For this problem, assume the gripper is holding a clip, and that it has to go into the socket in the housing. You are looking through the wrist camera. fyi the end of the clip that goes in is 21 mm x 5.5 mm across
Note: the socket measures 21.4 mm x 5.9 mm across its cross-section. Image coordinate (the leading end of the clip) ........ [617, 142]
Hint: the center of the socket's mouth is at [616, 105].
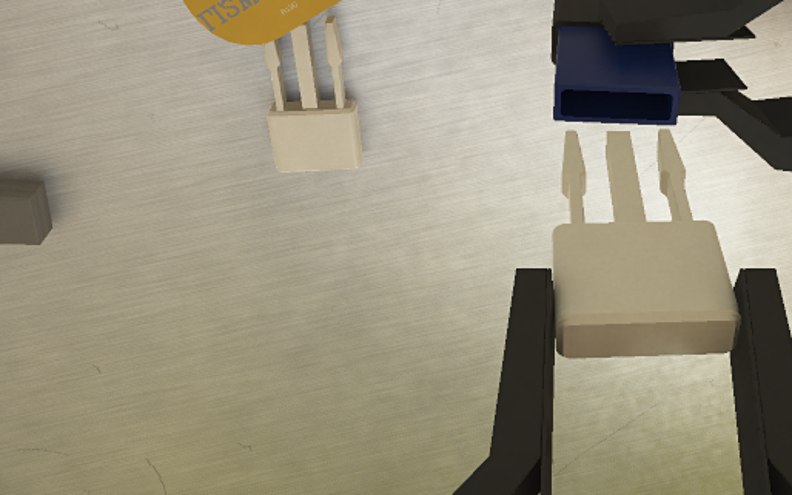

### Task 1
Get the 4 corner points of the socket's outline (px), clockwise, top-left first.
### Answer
[561, 89], [673, 94], [670, 120], [560, 116]
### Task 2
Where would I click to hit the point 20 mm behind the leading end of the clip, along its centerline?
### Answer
[628, 212]
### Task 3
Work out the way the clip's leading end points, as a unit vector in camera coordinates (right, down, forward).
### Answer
[-0.05, -0.56, 0.83]
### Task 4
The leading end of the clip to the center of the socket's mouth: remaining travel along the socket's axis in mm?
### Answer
10.8 mm
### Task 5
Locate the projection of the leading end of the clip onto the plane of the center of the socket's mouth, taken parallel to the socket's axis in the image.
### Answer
[615, 113]
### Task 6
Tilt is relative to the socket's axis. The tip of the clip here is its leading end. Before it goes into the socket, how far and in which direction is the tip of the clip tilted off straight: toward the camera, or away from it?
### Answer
3.7° toward the camera
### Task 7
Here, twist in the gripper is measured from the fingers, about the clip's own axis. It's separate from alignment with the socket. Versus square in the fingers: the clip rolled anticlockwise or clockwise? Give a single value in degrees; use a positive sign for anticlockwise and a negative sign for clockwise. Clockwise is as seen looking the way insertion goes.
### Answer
-1.1
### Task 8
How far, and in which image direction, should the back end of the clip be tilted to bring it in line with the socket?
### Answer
3.3° to the left
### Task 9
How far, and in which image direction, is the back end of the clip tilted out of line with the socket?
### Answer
3.3° to the right
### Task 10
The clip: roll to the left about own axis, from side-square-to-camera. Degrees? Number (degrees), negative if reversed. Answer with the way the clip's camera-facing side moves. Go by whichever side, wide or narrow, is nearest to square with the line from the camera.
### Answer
-9.5
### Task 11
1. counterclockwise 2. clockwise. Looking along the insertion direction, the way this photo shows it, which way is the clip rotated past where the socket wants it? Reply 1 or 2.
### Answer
1
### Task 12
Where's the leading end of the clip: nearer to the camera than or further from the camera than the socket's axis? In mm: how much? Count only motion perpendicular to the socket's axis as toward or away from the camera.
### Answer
1.8 mm further
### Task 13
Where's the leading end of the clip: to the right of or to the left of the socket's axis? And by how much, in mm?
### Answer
0.2 mm left
